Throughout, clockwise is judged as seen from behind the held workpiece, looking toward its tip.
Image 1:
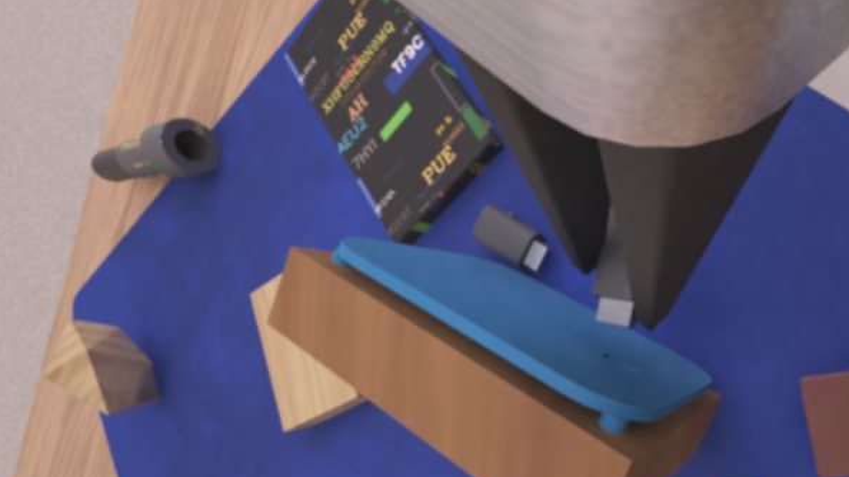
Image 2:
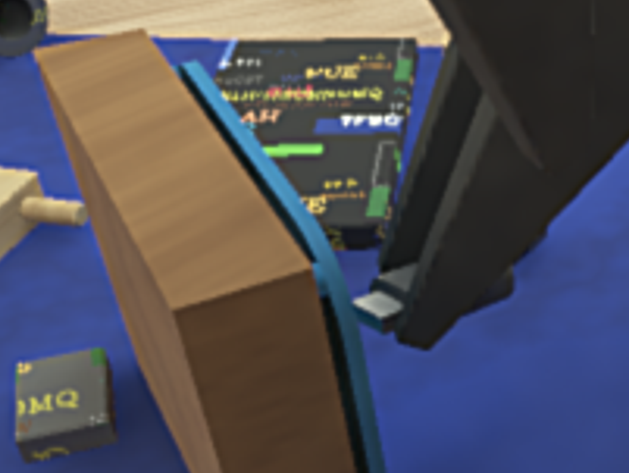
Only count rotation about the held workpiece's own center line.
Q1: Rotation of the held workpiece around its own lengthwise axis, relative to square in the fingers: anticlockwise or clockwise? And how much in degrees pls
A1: clockwise, 11°
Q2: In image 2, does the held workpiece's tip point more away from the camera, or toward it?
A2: toward
